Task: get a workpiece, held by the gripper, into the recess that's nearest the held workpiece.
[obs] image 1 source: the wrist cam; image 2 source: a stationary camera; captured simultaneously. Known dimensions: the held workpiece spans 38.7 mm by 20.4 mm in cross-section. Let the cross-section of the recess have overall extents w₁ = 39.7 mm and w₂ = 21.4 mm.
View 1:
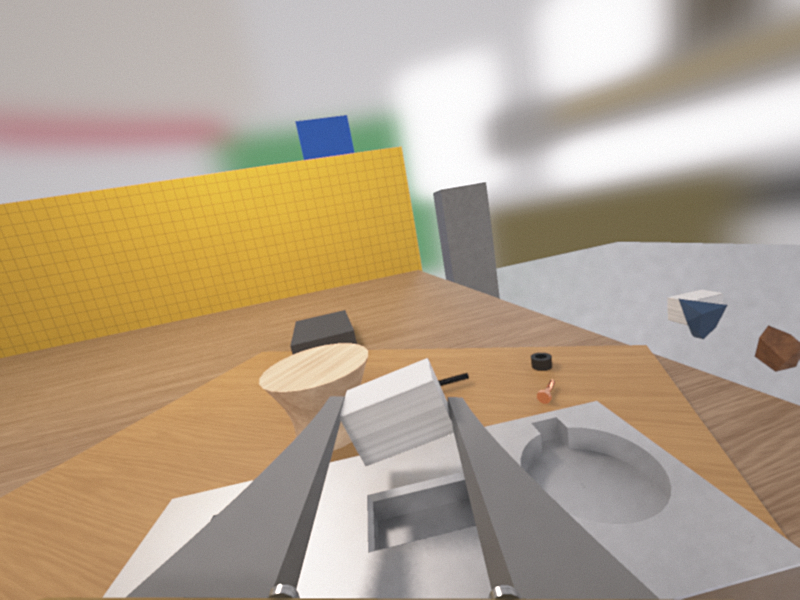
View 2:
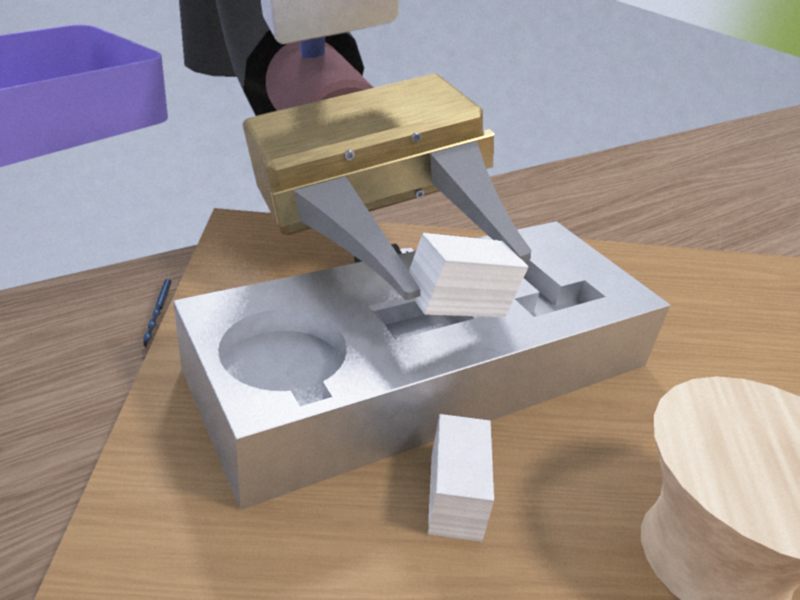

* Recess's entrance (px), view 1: (424, 507)
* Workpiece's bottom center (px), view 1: (409, 434)
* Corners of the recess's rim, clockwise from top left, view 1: (371, 497), (466, 474), (484, 518), (373, 546)
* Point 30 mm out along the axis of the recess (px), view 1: (410, 438)
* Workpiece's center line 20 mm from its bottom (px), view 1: (390, 394)
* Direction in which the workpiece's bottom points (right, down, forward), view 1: [0.40, 0.89, 0.22]
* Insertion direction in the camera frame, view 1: [0.18, 0.96, 0.22]
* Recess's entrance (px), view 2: (425, 311)
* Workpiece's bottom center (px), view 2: (454, 302)
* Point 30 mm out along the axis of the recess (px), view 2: (434, 253)
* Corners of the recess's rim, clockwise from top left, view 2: (374, 307), (450, 289), (475, 315), (397, 335)
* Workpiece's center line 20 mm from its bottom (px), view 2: (472, 259)
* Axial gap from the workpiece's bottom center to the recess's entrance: 1.84 cm
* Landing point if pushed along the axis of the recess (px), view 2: (448, 337)
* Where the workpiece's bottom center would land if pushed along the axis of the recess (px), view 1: (416, 471)
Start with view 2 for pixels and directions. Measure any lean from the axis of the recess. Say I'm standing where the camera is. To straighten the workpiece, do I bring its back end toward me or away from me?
Toward
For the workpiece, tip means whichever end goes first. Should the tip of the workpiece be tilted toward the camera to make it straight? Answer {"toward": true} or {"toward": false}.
{"toward": false}
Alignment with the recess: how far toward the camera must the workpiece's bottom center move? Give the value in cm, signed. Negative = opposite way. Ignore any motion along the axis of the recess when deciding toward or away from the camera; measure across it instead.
-1.56
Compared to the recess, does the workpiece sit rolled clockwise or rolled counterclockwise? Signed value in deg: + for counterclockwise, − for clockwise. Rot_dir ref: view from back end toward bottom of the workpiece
-6
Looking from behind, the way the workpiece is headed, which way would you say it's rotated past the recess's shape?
Clockwise.
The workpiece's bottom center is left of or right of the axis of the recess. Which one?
Right
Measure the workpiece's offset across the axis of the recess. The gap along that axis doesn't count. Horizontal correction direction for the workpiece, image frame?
left
